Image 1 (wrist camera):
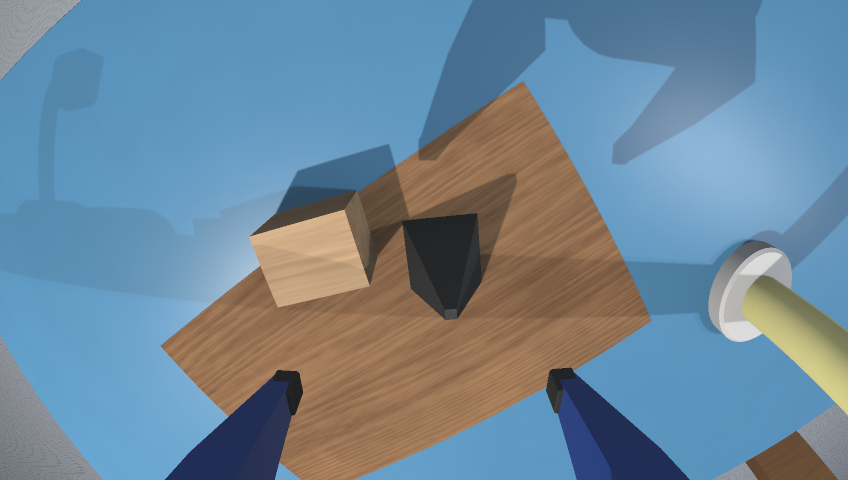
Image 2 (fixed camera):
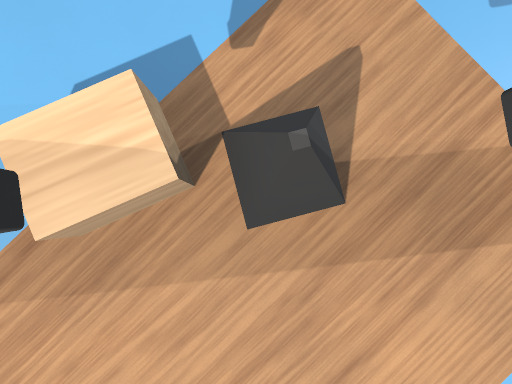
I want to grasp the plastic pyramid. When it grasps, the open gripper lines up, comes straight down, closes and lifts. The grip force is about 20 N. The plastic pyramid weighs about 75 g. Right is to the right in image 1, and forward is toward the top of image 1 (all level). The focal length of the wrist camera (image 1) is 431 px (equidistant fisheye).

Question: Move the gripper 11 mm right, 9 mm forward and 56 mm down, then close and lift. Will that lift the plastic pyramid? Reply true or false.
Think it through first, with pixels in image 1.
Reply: Open fingertips: (345, 305) and (543, 302)
Their height above the table: 75 mm
Way in: clear.
The fingers overlap it by 12 mm from their tips.
Width at the pads: 11 mm
Once gripped, the pads press on it about 15° from head-on.
Weight: about 75 g
Center of mass: (444, 266), 1 mm horizontally from the middle of where it's gripped
The pads can hold that.
Answer: true
